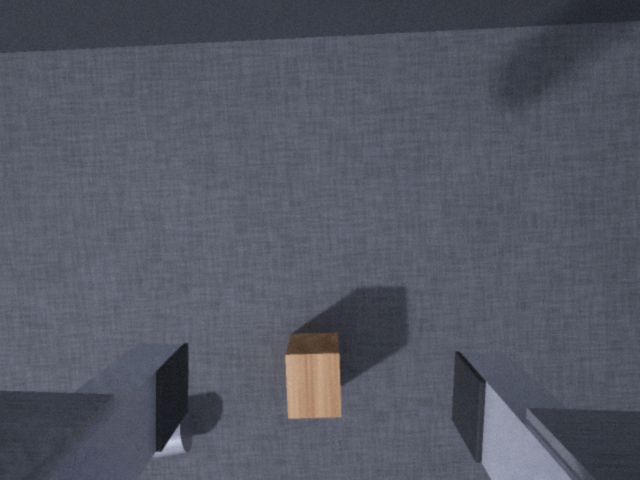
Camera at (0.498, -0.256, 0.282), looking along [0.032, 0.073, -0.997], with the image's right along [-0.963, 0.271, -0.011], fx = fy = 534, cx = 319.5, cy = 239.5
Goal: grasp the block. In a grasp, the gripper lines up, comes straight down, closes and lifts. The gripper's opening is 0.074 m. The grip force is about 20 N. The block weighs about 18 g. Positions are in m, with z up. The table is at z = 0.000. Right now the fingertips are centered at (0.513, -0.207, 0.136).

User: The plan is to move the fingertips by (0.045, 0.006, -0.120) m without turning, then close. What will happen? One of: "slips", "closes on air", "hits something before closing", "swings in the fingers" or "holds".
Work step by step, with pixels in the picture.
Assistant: Open fingertips: (167, 331) and (312, 336)
Their height above the table: 0.016 m
Way in: a finger hits the block at (313, 385).
Answer: hits something before closing
